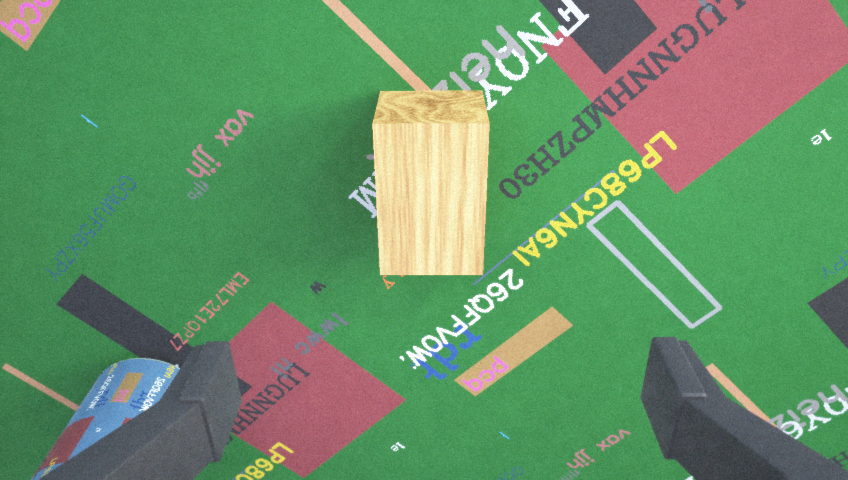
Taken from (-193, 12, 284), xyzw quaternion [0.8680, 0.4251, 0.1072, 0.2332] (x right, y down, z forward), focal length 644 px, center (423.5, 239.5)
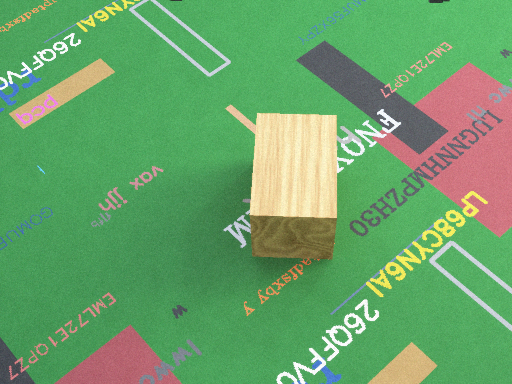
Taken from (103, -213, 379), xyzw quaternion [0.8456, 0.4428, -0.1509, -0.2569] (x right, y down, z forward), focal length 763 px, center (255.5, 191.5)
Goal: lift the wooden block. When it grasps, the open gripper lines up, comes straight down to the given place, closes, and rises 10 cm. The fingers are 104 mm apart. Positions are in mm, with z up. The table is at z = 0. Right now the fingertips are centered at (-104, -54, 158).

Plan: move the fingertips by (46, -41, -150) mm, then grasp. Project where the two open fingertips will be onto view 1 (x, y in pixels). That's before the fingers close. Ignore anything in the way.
(325, 264) and (531, 262)

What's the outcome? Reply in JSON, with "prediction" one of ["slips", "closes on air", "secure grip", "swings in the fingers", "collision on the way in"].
{"prediction": "closes on air"}

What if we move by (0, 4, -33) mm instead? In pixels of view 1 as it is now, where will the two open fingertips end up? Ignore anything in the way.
(274, 291) and (624, 287)

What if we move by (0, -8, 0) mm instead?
(215, 385) and (617, 382)

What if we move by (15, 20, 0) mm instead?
(335, 371) and (746, 368)

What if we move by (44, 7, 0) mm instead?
(367, 457) and (744, 454)
